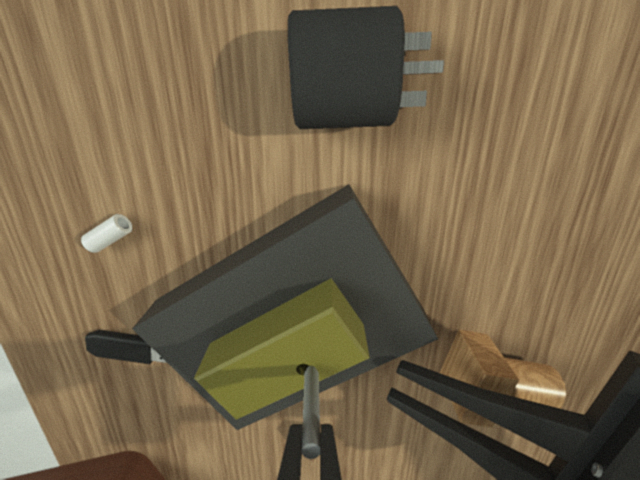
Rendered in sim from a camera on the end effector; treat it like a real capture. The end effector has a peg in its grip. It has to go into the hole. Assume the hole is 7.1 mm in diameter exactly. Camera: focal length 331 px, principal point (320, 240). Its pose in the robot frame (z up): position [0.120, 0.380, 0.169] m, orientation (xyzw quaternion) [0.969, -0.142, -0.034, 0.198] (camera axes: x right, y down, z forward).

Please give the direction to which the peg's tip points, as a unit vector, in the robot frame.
[-0.08, -0.16, -0.98]
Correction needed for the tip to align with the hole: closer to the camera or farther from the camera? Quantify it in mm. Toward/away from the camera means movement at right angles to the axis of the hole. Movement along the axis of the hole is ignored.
0.9 mm farther
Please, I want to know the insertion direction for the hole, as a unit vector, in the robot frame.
[0.00, 0.00, -1.00]
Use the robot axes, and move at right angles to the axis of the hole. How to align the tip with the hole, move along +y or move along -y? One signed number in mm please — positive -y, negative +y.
-0.4
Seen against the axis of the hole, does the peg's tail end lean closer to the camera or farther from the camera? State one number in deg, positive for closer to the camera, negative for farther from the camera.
10
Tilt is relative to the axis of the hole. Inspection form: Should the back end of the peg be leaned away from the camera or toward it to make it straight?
The back end should be leaned 10° away from the camera.
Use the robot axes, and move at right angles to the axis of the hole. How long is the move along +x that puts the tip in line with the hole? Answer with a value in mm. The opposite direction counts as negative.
-3.7
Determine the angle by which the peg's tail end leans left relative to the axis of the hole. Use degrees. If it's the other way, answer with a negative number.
-1
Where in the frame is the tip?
(311, 369)
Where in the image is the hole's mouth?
(303, 369)
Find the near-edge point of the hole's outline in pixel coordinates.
(304, 363)
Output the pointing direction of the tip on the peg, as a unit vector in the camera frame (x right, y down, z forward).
[-0.02, -0.22, 0.97]
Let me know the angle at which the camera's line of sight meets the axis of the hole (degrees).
45
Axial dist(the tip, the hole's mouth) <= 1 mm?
Yes
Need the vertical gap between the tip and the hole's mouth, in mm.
0.5
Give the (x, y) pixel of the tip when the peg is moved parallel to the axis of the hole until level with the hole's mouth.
(311, 368)
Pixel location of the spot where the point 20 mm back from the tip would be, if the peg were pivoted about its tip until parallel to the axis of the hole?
(310, 407)
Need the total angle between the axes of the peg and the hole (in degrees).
10
